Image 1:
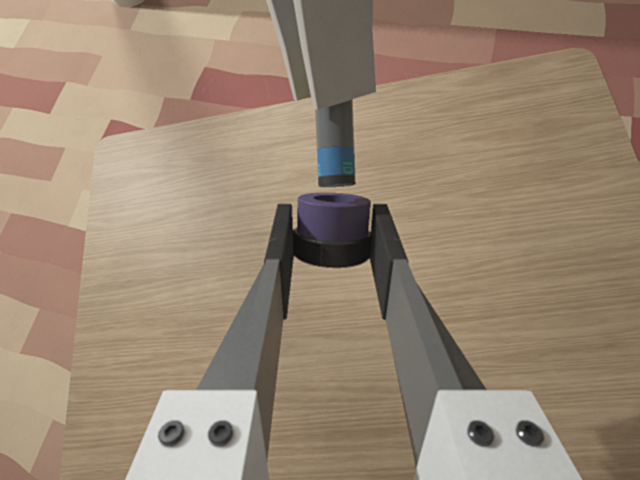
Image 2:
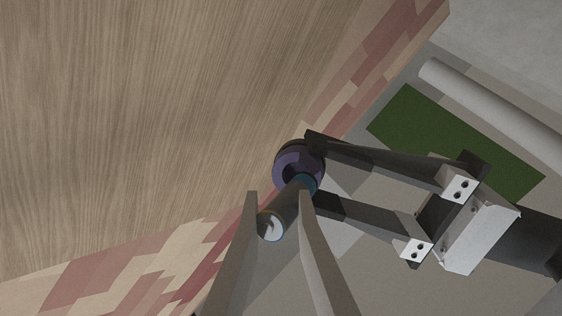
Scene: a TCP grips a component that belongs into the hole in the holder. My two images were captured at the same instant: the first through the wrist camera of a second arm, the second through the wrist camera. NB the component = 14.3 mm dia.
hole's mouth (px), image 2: (296, 175)
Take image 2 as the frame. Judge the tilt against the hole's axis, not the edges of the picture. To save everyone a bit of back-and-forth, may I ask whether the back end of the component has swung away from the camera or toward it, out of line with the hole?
Away
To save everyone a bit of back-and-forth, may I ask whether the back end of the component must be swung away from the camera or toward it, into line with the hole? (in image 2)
Toward
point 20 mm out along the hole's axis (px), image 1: (336, 147)
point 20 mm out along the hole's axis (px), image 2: (291, 189)
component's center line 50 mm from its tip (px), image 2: (268, 227)
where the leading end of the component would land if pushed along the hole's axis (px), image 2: (306, 179)
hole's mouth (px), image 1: (334, 198)
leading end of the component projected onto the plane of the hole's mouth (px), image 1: (336, 201)
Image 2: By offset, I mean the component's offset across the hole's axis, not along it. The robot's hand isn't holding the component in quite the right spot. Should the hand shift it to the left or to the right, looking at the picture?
It should shift it to the left.
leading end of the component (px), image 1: (337, 186)
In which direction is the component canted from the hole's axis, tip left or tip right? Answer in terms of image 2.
right
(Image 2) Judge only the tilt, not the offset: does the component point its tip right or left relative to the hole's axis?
right
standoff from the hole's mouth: 6 mm
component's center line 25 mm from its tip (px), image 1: (334, 118)
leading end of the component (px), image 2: (305, 183)
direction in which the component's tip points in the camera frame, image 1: [0.05, 0.99, 0.09]
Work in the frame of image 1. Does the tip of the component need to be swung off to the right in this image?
No.
